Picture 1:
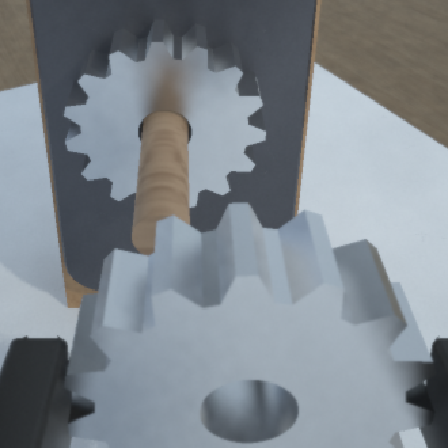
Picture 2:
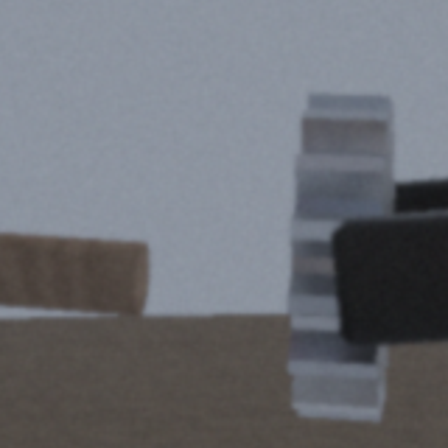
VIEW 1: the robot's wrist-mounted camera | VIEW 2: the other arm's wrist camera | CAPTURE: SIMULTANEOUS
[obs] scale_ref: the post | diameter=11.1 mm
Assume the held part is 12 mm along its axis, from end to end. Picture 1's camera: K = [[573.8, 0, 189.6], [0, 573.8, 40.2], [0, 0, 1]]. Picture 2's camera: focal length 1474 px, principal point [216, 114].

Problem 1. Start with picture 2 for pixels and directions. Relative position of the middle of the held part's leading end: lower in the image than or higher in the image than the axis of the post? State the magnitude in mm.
Higher, 6 mm

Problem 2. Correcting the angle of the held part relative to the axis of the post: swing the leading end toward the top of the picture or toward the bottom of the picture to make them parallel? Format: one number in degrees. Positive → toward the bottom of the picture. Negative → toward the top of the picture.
-1

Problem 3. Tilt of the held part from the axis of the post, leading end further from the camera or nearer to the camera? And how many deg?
Further, 1°

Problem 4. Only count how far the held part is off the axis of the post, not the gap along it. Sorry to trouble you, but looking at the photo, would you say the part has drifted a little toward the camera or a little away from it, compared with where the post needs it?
away

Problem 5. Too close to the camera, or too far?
Too far.

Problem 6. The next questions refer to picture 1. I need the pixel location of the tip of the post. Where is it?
[160, 237]

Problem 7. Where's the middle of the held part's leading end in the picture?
[241, 330]

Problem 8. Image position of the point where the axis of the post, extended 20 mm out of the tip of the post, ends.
[157, 332]

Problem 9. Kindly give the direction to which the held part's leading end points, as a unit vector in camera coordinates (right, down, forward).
[0.00, -0.42, 0.91]

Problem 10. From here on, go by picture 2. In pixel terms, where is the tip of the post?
[142, 279]

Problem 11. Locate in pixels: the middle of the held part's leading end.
[306, 252]

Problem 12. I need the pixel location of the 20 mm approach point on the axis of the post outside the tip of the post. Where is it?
[277, 289]

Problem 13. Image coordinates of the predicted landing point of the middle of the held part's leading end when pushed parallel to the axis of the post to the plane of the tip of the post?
[160, 242]

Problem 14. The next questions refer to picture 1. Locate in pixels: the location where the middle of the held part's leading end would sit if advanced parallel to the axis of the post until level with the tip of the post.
[229, 221]

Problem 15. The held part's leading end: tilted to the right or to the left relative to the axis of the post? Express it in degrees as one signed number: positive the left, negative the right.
-1
